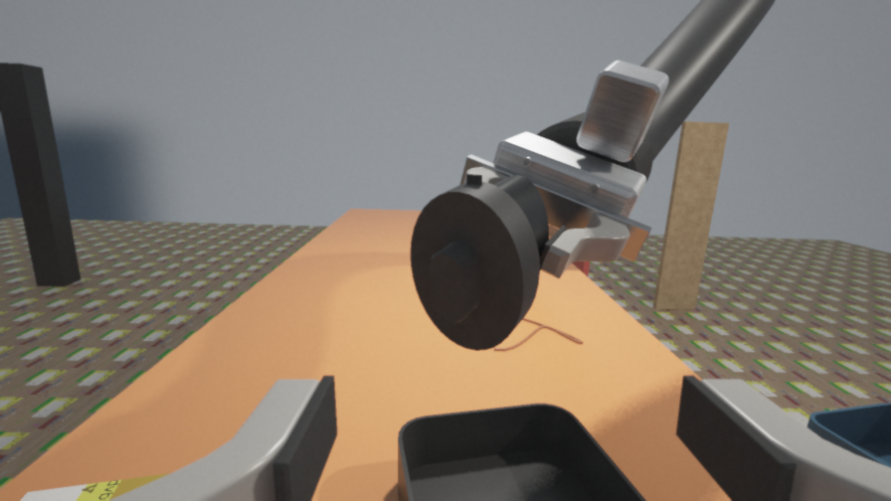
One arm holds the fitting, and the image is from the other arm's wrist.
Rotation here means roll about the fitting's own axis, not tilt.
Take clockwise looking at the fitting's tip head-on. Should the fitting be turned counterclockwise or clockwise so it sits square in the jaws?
Clockwise
